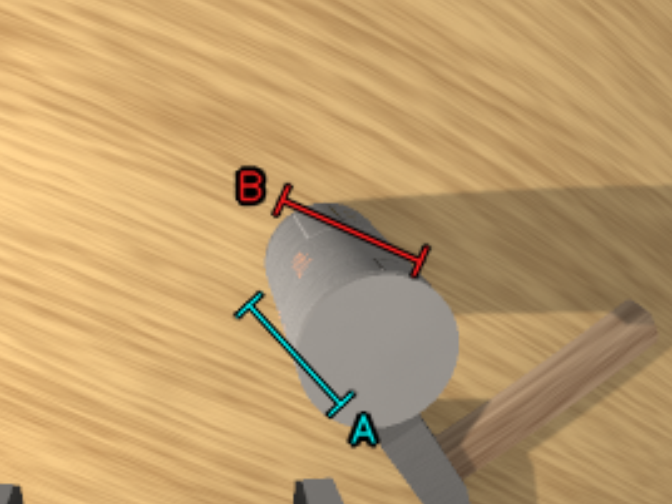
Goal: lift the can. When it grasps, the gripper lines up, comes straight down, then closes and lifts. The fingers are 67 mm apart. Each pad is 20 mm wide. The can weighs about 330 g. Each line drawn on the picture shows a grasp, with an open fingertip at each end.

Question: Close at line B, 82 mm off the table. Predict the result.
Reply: A finger hits the can on the way in.
